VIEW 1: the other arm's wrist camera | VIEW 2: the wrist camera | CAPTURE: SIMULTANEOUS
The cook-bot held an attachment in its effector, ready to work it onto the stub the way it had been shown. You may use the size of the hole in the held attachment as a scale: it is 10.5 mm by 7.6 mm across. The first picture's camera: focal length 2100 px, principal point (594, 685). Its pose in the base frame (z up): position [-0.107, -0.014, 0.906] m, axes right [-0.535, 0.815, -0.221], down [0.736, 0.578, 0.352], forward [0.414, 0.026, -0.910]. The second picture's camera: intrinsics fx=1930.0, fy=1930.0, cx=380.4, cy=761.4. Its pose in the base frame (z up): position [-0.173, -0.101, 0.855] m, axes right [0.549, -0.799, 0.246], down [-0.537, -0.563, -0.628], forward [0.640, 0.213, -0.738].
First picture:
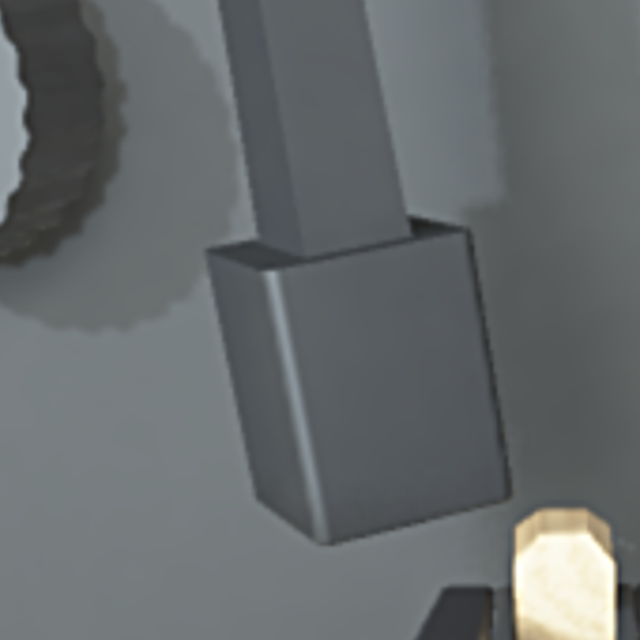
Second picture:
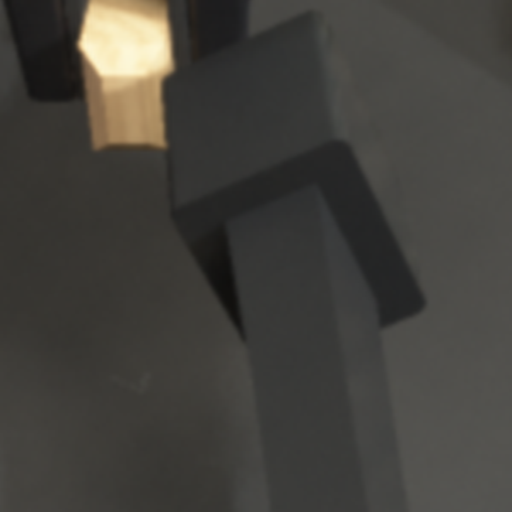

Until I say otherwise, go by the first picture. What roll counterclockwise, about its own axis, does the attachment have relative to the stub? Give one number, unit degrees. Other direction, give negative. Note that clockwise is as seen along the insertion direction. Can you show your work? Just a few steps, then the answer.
Across its leading end, its midline runs from (284, 524) to (475, 476)
Matched to the stub, that would run from (281, 515) to (481, 485)
So it's rolled about 22° counterclockwise
Final answer: 22
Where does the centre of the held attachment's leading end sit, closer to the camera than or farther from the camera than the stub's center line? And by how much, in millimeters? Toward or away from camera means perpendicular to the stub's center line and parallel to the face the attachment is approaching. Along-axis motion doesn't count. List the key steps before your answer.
The first picture: leading end at (381, 500), stub at (563, 522)
The second picture: leading end at (281, 128), stub at (126, 109)
Let g be the gap along the axis, d the offset away from the first picture's camera, and s the offset to the right in the first picture
s ≈ -13.0 mm
In the first picture it looks 1.8 mm out along the axis: 0.96 g + 0.29 d + 0.01 s = 1.8
In the second picture it looks -1.4 mm out along the axis: 0.52 g + 0.82 d + 0.25 s = -1.4
Solving: g = 1.6 mm, d = 1.2 mm
Final answer: 1.2 mm farther
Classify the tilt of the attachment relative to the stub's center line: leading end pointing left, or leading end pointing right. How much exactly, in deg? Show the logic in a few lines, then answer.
Leading end at (381, 500)
30 mm back along its center line: (301, 68)
If it were straight, that would be at (359, 64)
The difference has a component of 58.9 px left
At about 15.12 px/mm, that's 58.9 / 15.12 = 3.9 mm
Its back end leans asin(3.9 / 30) = 7° that way, so its leading end points right
Final answer: 7 degrees right
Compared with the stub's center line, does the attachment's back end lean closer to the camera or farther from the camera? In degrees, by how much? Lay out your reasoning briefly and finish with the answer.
If it were straight, the attachment would be seen about 74° from end-on
It's seen about 76° from end-on
Its back end leans 76 - 74 = 2° farther from the camera, so its leading end points closer to the camera
Final answer: 2 degrees farther
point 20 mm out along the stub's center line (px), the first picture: (558, 241)
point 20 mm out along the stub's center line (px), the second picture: (101, 250)
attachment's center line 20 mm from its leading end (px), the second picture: (304, 273)
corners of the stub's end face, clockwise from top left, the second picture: (101, 75), (142, 75), (150, 143), (109, 143)
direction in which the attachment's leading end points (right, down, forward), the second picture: [-0.12, -0.76, 0.64]
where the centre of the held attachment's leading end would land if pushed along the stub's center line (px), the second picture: (282, 116)
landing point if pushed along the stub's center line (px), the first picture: (382, 524)
